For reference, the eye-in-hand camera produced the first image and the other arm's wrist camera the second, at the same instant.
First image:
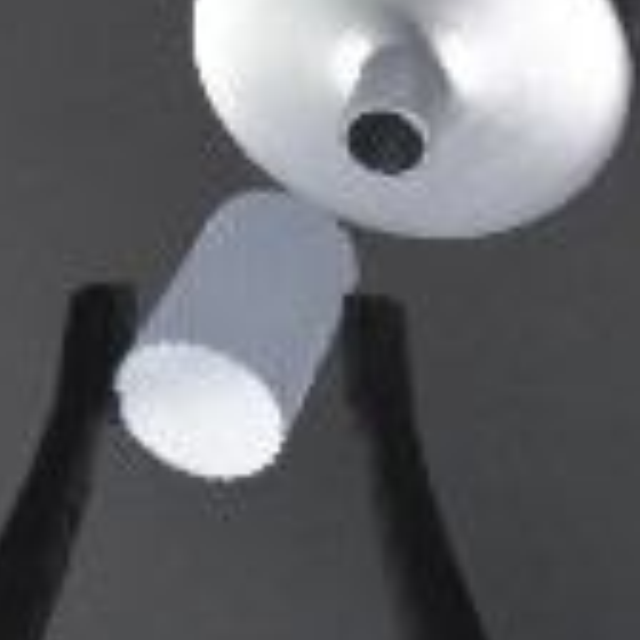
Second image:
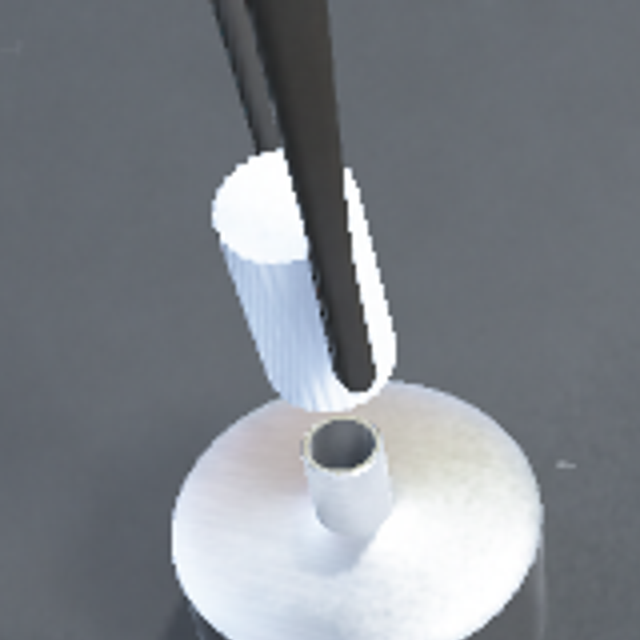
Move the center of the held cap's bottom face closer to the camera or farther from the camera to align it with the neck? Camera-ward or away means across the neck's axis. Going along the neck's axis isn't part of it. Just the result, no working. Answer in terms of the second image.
farther
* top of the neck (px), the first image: [385, 143]
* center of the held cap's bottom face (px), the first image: [281, 255]
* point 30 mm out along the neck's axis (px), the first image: [335, 296]
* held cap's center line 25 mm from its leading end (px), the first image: [210, 389]
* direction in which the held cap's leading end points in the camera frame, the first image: [0.41, -0.63, 0.66]
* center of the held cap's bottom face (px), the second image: [331, 358]
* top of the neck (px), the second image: [342, 444]
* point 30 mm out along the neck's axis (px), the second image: [313, 295]
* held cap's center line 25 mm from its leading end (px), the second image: [291, 227]
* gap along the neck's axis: 0.025 m
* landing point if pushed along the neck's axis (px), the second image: [354, 480]
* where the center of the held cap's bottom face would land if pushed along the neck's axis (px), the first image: [327, 131]

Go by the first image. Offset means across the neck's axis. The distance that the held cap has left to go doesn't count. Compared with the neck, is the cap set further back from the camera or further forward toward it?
Further back

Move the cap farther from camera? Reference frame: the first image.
No
